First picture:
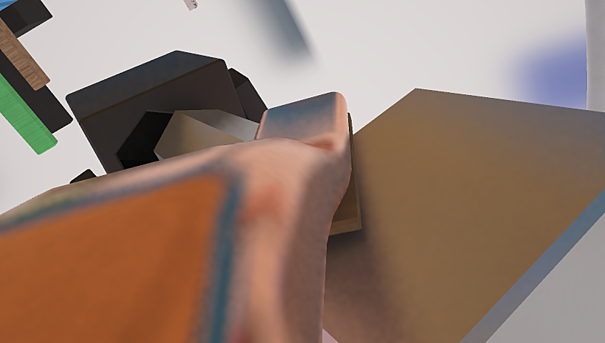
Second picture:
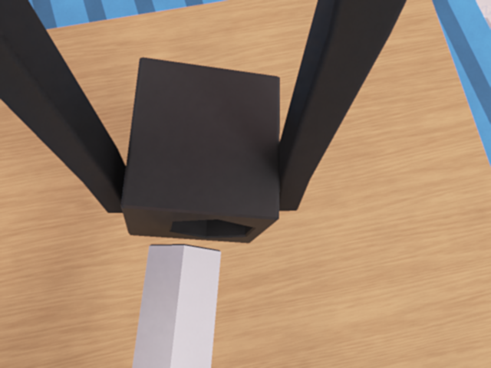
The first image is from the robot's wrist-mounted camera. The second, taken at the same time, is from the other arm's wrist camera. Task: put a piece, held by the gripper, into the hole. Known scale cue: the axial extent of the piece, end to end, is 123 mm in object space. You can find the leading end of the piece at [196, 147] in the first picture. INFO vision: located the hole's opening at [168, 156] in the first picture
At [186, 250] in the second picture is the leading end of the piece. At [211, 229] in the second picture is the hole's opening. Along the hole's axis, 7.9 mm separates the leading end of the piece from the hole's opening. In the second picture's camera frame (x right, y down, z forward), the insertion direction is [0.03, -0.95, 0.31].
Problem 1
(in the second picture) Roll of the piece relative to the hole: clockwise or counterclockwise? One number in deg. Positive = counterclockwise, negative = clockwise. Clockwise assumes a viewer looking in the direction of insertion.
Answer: +6.5

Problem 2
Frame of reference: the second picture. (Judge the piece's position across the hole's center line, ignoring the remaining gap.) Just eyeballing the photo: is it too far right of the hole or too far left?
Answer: It's too far left.

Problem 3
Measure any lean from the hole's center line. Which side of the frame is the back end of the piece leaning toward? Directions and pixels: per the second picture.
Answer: Left

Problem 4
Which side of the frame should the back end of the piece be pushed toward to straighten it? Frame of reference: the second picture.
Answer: Right
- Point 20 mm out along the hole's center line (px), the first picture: [186, 172]
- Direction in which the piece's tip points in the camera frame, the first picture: [-0.52, -0.24, 0.82]
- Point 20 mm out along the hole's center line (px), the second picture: [207, 285]
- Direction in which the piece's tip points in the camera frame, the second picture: [0.07, -0.95, 0.30]
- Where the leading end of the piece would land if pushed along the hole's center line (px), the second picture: [187, 228]
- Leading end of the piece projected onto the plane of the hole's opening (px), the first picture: [189, 142]
